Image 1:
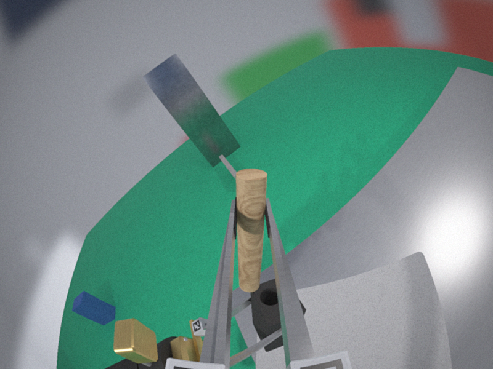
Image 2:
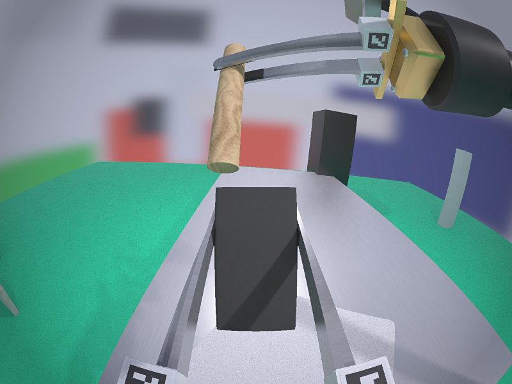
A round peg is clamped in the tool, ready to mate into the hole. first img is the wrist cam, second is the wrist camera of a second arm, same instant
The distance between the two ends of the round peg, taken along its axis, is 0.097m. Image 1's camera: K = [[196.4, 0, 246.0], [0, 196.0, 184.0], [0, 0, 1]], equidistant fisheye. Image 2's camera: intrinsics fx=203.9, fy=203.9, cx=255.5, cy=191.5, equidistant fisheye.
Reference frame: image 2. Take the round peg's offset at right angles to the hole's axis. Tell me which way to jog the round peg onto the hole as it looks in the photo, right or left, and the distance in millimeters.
Right, 14 millimeters
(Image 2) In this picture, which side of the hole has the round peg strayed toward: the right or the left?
It has strayed toward the left.
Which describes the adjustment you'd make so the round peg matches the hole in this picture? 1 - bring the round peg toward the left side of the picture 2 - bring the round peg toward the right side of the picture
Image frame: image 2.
2
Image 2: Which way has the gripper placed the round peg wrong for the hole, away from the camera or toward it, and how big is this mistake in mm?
Toward the camera, 12 mm.
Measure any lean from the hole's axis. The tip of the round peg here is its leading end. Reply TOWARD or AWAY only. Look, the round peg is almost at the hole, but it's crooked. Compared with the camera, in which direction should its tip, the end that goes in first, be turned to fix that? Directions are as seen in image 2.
AWAY
